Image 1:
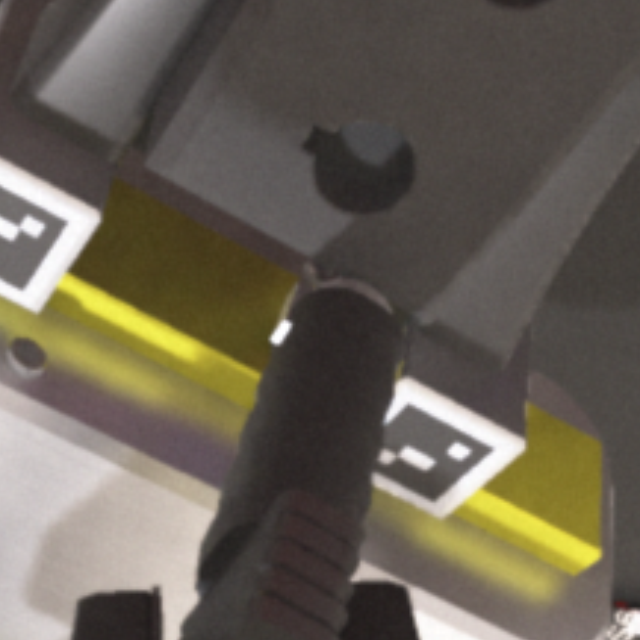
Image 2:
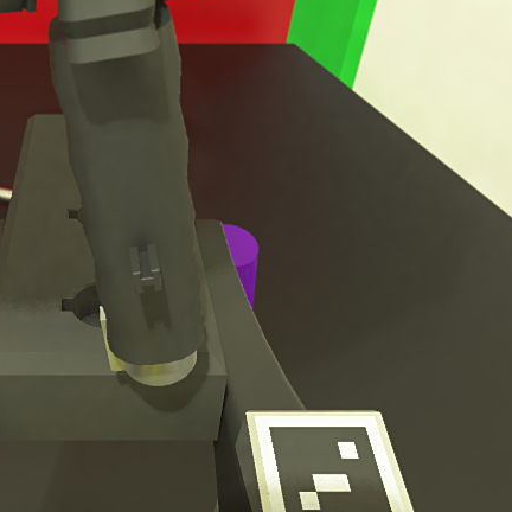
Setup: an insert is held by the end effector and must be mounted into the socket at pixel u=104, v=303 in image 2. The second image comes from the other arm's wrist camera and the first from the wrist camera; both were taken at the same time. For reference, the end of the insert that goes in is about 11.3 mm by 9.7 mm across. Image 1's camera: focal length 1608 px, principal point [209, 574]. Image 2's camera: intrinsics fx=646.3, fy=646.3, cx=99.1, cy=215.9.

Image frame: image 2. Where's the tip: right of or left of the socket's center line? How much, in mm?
right, 7.9 mm
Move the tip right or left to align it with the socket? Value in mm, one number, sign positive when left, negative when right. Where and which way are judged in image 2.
+7.9
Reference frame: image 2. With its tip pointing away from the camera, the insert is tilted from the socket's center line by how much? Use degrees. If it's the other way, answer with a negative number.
+2
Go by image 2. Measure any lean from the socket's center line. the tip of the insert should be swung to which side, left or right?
left
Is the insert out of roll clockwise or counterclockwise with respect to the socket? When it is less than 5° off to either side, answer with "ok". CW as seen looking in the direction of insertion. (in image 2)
ok
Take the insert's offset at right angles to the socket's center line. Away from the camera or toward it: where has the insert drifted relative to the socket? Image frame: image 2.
Toward it
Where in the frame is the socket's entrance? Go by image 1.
[364, 170]
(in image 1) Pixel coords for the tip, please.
[346, 318]
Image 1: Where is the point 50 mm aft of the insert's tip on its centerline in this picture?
[257, 623]
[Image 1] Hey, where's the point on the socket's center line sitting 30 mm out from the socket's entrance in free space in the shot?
[368, 341]
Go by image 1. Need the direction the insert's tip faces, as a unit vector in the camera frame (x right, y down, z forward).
[0.21, -0.61, 0.77]
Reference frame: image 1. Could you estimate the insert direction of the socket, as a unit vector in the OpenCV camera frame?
[0.06, -0.67, 0.74]
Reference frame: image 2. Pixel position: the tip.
[159, 358]
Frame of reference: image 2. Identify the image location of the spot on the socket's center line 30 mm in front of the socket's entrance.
[106, 120]
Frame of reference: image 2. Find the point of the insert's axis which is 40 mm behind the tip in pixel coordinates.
[115, 70]
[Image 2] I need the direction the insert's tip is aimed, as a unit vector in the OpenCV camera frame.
[0.16, 0.81, 0.56]
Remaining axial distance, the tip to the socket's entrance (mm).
2.6 mm
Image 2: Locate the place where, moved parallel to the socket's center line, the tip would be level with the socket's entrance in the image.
[158, 372]
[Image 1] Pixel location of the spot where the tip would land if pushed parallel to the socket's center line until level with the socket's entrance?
[346, 304]
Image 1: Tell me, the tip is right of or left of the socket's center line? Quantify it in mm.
left, 2.0 mm
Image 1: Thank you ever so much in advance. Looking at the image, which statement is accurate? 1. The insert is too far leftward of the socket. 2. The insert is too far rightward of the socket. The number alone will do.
1
